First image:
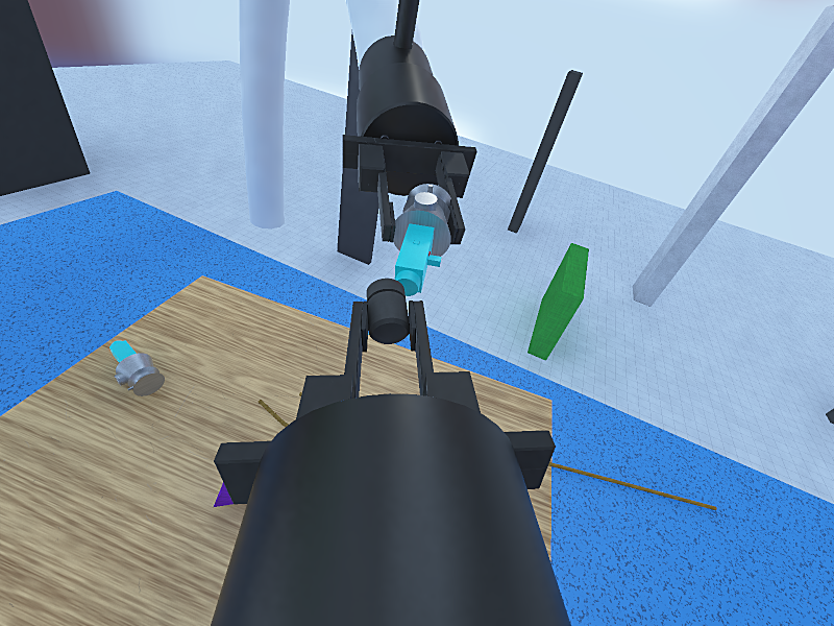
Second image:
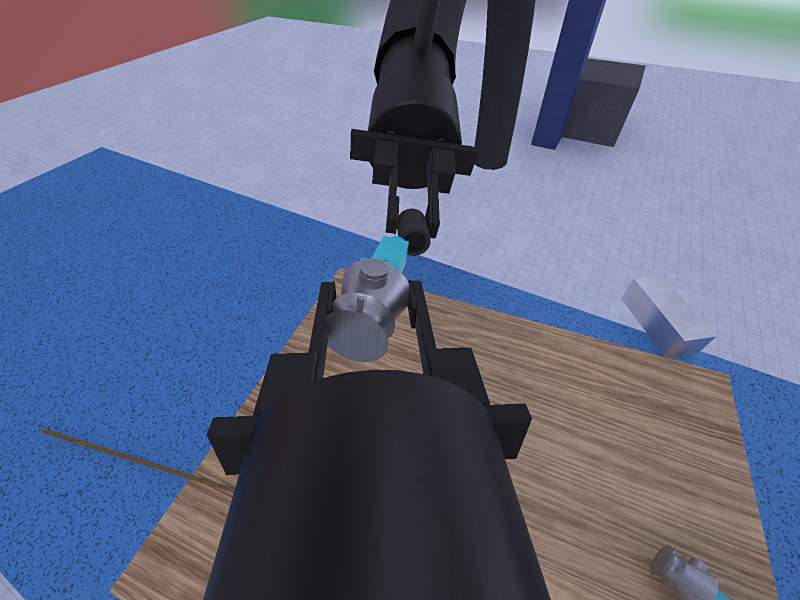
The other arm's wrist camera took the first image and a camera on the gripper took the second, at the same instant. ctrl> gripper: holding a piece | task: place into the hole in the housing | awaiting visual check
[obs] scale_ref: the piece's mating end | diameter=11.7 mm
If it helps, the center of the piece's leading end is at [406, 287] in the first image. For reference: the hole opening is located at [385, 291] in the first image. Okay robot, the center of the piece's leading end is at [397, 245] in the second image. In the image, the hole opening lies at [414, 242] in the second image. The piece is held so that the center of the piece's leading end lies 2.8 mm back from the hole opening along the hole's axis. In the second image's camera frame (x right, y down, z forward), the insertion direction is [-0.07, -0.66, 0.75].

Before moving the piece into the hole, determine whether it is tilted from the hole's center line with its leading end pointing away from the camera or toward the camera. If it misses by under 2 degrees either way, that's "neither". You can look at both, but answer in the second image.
away

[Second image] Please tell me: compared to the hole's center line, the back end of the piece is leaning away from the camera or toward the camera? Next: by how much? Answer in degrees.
toward, 4 degrees

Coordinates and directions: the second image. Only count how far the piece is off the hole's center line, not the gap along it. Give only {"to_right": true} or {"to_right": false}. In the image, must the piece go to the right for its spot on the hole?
{"to_right": true}

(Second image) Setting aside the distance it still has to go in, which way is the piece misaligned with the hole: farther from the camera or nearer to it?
Nearer

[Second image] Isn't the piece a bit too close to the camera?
Yes

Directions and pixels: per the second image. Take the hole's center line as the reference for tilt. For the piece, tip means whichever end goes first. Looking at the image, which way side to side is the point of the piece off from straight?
Right

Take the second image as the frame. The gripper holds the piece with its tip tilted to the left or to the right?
The tip is tilted to the right.
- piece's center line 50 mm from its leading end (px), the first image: [424, 225]
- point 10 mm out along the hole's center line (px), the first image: [383, 276]
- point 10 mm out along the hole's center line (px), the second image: [416, 253]
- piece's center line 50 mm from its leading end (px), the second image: [369, 305]
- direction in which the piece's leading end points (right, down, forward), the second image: [0.23, -0.62, 0.75]
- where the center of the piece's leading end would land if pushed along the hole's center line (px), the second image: [396, 242]
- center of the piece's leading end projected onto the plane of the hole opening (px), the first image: [406, 292]

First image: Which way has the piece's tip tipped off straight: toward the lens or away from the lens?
Toward the lens, by 3°.

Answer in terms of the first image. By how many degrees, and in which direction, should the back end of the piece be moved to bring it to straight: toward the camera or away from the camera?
3°, toward the camera

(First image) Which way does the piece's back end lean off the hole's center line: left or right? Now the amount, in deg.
right, 17 degrees

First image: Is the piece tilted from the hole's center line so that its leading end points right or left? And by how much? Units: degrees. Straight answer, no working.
left, 17 degrees
